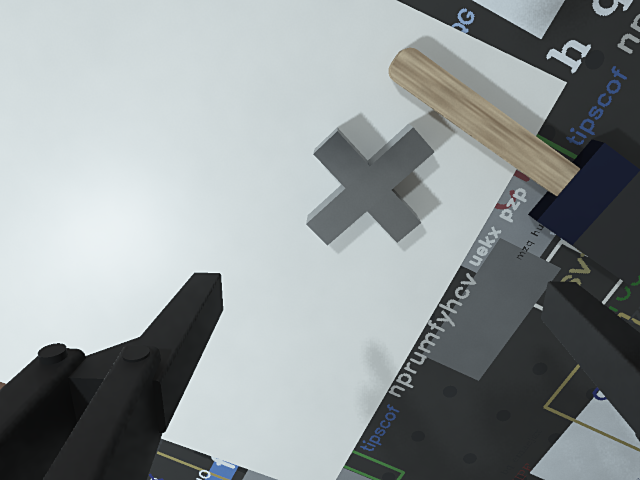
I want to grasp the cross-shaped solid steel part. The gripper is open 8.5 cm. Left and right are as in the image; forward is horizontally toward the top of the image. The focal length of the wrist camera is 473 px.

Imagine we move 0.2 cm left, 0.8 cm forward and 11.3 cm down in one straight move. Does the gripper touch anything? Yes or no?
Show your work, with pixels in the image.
Path of the gripper's tip: (381, 296) to (356, 175)
Height above the table: 15.4 cm to 4.1 cm
Nothing is in the way.
Answer: No

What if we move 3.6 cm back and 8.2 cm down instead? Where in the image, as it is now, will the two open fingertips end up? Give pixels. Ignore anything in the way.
(268, 284) and (456, 288)

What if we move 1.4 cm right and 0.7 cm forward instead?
(273, 270) and (603, 278)

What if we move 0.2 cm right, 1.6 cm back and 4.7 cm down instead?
(259, 274) and (490, 280)

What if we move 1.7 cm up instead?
(207, 324) and (575, 334)

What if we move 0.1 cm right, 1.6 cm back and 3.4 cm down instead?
(250, 290) and (497, 296)

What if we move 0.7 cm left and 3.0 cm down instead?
(222, 251) and (484, 257)

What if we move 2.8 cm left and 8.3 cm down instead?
(202, 206) and (398, 210)
